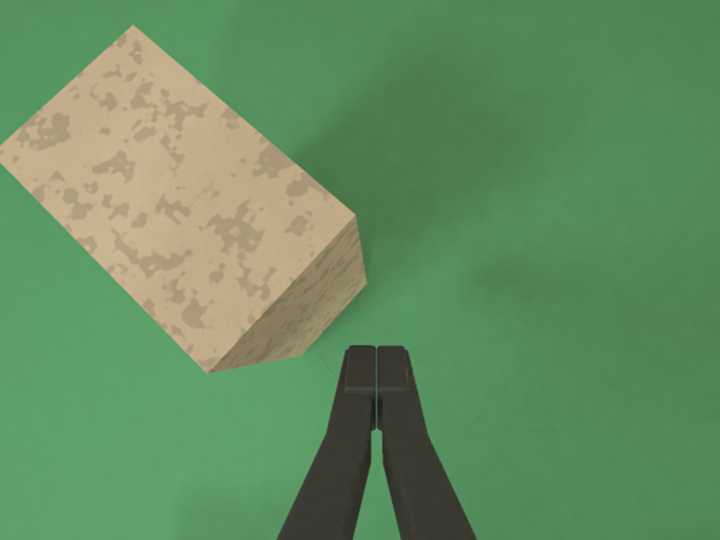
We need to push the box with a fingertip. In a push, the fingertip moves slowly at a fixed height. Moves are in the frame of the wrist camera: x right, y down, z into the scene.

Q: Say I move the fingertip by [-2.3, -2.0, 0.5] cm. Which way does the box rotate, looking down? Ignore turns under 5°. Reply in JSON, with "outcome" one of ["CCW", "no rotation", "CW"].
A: {"outcome": "no rotation"}

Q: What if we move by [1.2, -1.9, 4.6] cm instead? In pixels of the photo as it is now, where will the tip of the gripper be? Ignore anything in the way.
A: [403, 285]

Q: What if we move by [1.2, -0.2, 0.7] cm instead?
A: [417, 350]

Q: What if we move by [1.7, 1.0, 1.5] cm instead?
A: [430, 388]

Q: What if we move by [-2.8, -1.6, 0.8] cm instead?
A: [274, 300]

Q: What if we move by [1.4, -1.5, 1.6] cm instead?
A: [421, 300]
